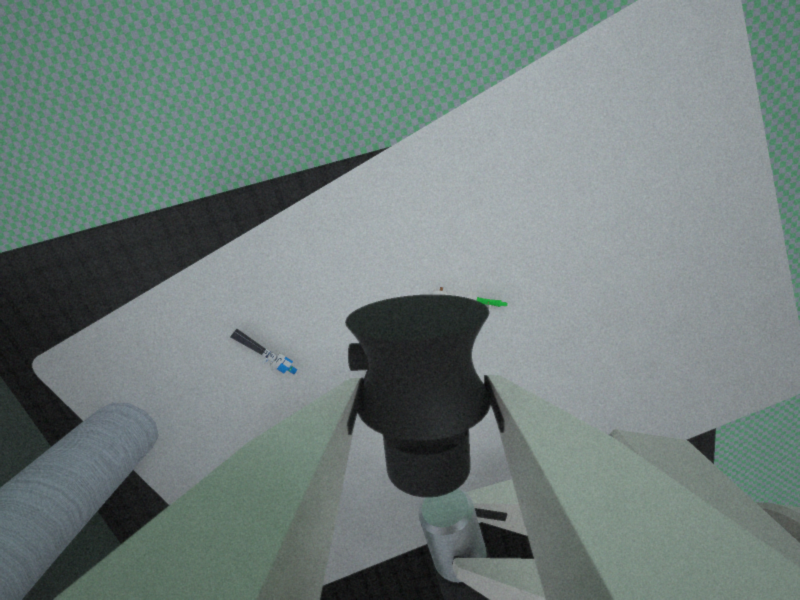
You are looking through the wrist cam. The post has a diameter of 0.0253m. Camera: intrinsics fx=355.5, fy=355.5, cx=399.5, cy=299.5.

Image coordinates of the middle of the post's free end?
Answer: [444, 505]

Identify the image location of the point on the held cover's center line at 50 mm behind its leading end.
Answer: [419, 352]

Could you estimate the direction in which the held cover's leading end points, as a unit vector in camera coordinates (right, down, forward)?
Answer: [0.09, 0.96, 0.27]

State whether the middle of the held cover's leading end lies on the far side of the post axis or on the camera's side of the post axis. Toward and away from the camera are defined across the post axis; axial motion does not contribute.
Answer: Camera's side

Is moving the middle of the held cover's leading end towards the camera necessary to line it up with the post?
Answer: No

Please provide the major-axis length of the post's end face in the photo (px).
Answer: 47 px

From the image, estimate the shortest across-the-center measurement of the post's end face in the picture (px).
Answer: 39 px

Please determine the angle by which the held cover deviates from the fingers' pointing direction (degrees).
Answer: 91°

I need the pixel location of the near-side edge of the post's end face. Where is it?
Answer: [450, 525]

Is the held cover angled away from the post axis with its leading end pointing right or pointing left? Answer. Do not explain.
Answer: Left

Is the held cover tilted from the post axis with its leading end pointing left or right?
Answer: Left

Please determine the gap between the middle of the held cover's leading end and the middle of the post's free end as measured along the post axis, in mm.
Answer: 29 mm

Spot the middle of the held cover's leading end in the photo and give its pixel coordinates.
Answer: [428, 464]

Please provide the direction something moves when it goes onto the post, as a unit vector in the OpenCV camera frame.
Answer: [0.27, 0.93, 0.26]

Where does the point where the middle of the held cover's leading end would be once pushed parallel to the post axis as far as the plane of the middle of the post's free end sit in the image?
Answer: [445, 518]
